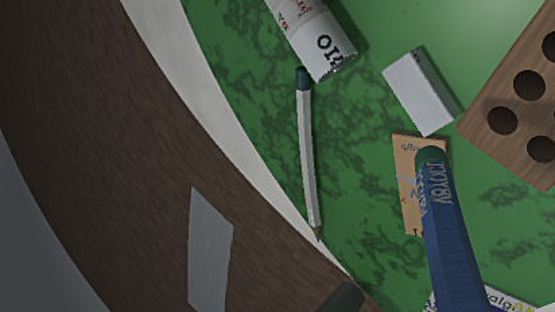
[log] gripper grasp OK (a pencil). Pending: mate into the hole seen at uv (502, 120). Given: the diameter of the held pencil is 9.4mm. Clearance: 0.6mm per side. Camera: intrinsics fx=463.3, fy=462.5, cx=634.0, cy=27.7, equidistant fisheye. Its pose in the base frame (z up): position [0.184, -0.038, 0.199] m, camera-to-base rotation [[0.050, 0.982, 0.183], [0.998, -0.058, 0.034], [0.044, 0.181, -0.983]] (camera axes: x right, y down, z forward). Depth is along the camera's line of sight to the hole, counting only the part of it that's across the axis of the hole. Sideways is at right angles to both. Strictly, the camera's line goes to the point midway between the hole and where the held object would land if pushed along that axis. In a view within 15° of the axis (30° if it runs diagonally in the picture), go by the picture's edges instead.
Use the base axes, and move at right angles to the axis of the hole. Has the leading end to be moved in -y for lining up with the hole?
no
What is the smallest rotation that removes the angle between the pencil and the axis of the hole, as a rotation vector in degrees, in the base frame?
[28, -1, -2]
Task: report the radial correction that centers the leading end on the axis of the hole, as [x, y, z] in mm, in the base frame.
[4.3, 10.5, 0.3]
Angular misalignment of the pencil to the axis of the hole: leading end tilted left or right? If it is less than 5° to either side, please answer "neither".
left
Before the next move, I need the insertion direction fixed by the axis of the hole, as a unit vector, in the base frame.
[-0.06, 0.05, -1.00]
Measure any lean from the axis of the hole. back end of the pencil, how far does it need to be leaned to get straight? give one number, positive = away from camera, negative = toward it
+18°
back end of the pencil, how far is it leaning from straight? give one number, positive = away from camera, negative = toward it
-18°
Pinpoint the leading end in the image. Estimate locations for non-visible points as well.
(431, 159)
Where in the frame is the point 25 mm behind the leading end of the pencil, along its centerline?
(440, 210)
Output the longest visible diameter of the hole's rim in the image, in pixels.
32
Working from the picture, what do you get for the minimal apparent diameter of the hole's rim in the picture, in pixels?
27
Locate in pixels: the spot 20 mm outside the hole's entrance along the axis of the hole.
(484, 150)
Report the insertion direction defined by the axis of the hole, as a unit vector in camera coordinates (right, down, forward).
[0.01, -0.24, 0.97]
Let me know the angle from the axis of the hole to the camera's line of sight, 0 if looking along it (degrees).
30
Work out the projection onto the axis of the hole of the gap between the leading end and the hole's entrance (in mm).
33.7
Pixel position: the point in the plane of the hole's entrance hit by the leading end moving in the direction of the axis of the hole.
(470, 109)
